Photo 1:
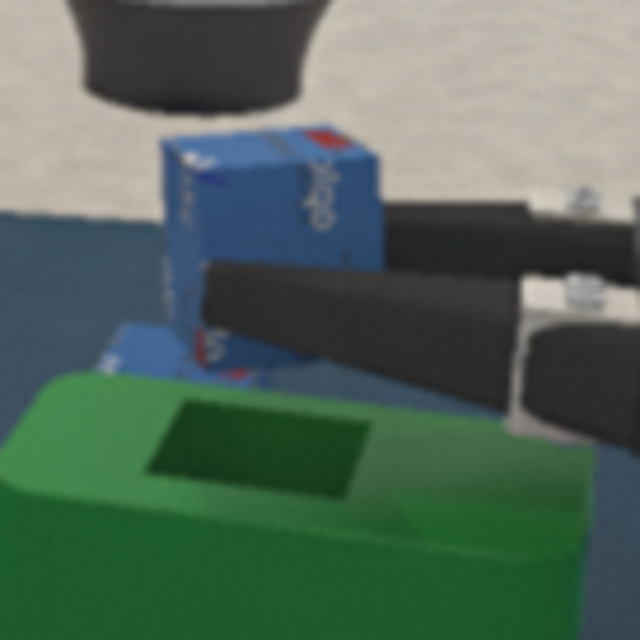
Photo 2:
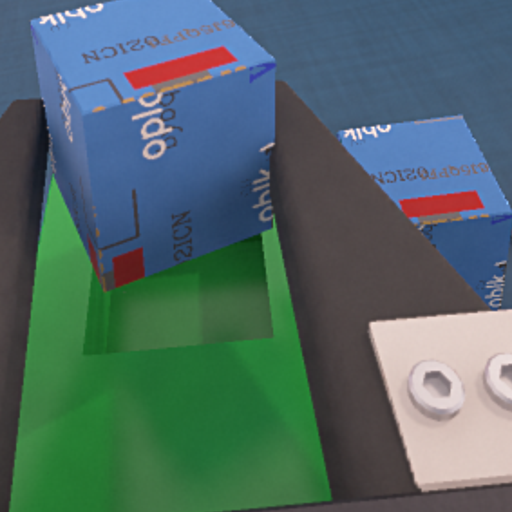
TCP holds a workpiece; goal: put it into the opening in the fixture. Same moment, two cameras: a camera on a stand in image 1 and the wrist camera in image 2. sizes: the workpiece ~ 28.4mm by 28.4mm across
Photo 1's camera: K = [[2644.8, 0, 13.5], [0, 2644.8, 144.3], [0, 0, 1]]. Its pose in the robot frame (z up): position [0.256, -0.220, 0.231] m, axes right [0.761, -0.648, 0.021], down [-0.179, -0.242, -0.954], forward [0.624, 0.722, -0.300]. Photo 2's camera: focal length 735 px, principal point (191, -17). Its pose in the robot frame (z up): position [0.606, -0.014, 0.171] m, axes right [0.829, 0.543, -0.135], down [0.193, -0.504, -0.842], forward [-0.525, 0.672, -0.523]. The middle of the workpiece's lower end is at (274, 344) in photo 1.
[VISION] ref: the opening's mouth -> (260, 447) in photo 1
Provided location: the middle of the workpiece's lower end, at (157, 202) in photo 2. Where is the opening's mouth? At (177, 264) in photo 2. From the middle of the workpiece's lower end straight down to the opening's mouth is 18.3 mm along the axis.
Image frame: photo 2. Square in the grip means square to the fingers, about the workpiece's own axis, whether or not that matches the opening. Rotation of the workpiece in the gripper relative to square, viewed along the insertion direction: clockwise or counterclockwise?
Counterclockwise
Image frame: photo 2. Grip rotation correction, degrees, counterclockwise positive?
-20°
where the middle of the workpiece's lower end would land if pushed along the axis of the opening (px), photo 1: (268, 450)
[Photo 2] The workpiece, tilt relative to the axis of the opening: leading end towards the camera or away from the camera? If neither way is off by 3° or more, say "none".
towards
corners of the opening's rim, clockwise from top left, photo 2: (99, 205), (256, 188), (273, 337), (82, 355)
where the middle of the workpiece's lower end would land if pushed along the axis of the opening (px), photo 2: (173, 271)
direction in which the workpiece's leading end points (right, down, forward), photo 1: [0.05, 0.98, 0.18]
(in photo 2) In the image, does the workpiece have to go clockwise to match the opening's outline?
Yes.
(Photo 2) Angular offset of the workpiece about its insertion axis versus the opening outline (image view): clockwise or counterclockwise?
counterclockwise
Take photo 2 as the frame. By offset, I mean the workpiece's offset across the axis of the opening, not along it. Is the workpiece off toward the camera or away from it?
toward
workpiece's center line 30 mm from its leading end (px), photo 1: (267, 158)
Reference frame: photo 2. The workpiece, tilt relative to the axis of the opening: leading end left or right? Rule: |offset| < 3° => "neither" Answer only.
left
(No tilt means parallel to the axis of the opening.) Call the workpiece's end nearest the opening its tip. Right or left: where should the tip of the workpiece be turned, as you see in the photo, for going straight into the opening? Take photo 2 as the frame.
right
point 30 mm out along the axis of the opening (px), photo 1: (270, 272)
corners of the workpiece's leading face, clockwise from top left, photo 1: (168, 330), (337, 315), (386, 358), (206, 375)
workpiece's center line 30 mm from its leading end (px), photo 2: (146, 49)
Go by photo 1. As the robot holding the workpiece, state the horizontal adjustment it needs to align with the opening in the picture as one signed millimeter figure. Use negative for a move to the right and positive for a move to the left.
+1.3 mm
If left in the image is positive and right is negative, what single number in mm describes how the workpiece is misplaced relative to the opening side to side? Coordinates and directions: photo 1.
-1.3 mm
